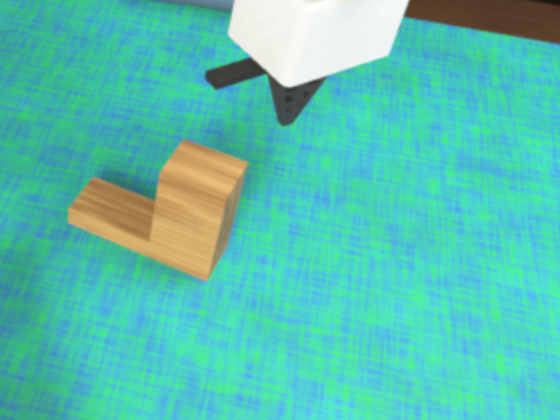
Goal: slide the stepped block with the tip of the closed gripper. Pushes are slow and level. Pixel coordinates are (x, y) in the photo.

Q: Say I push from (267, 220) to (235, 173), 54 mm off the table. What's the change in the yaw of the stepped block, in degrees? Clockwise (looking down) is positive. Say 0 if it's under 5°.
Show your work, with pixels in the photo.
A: In the photo, it goes mostly up.
The center of mass is at (179, 212). Projected to the push's height, it's at (185, 178).
The push's line passes right of the center of mass.
Pushing up, right of the center of mass, turns it counterclockwise.
Answer: -18
